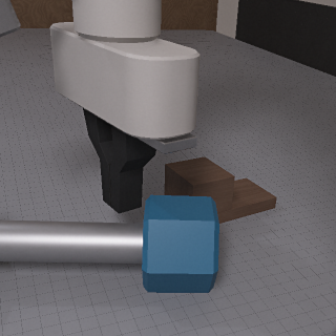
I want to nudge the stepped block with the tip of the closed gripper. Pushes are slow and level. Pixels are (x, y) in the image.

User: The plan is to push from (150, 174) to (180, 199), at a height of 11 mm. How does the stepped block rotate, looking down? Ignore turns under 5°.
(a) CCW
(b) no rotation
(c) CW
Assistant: a
